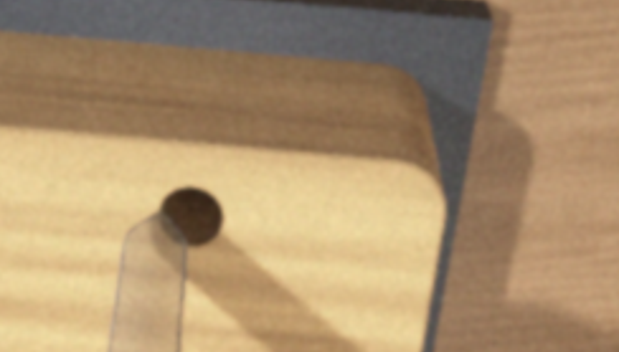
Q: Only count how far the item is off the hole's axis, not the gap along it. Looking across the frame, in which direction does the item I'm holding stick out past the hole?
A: To the left.
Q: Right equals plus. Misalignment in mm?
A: -5.1 mm
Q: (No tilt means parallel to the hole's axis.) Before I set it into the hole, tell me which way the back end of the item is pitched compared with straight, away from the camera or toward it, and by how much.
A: Away from the camera by 5°
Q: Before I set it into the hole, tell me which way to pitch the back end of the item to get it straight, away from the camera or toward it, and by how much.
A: Toward the camera by 5°
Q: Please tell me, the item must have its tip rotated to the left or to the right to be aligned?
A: To the right.
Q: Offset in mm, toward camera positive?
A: -1.3 mm
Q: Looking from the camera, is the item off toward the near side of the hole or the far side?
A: Far side
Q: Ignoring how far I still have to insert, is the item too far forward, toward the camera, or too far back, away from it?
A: It's too far back.
